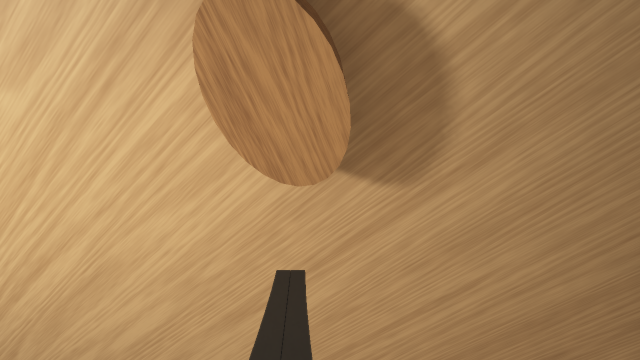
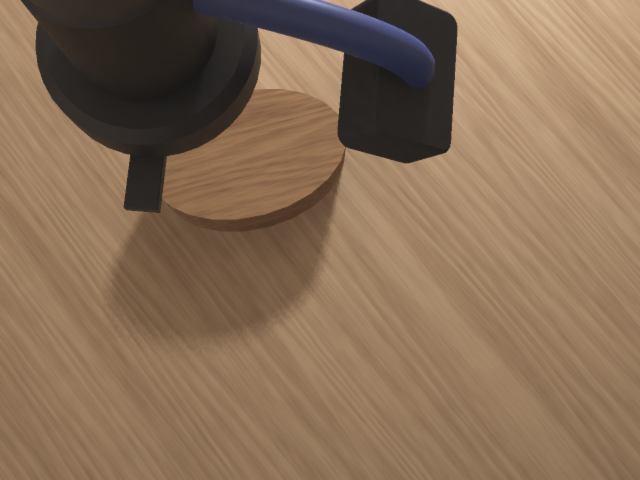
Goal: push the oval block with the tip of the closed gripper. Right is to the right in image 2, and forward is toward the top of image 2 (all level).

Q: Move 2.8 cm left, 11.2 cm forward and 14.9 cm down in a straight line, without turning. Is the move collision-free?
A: Yes
